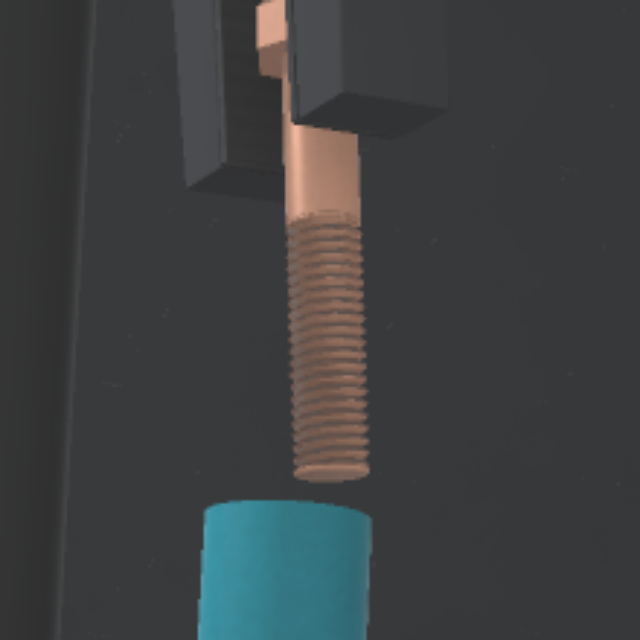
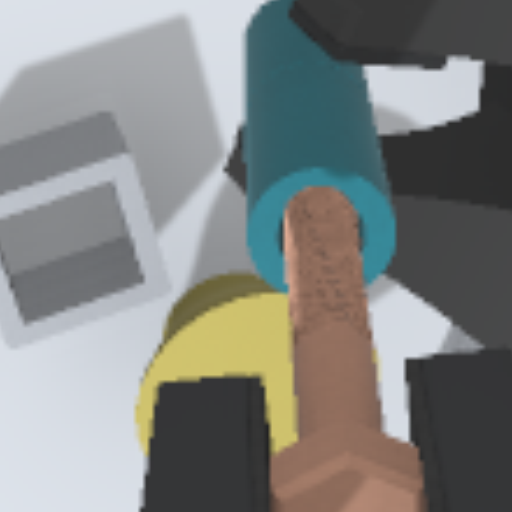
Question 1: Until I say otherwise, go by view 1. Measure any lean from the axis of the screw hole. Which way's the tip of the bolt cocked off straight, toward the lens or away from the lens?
Away

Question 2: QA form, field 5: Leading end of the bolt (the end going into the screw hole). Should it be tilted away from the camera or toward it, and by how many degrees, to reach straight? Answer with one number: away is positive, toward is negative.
-2.4°

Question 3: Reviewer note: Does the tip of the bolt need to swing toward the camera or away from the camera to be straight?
The tip needs to swing 2.4° toward the camera.

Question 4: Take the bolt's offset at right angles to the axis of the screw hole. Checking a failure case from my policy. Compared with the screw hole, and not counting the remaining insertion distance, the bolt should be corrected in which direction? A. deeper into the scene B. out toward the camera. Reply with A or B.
B

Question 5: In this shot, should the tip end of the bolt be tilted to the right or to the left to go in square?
It should be tilted to the left.

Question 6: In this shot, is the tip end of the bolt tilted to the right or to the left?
It's tilted to the right.

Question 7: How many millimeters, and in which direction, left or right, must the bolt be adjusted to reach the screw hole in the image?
3.2 mm, left
